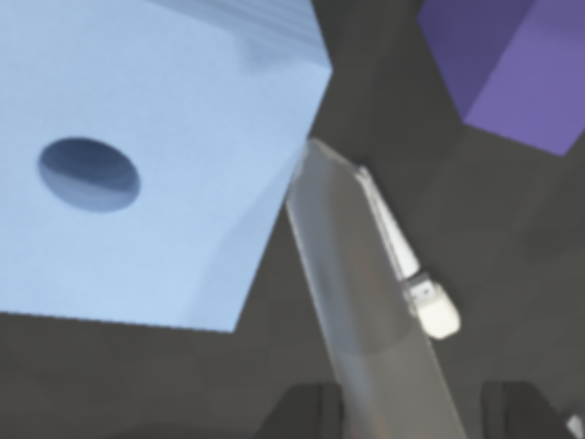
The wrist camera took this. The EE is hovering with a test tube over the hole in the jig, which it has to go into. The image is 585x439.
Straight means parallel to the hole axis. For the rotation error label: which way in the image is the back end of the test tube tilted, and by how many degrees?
Right, 2°
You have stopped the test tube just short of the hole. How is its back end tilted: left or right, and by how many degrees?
Right, 2°
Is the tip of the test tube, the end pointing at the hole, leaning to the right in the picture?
No
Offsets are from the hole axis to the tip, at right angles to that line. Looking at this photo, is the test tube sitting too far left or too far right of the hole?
It's sitting too far right.
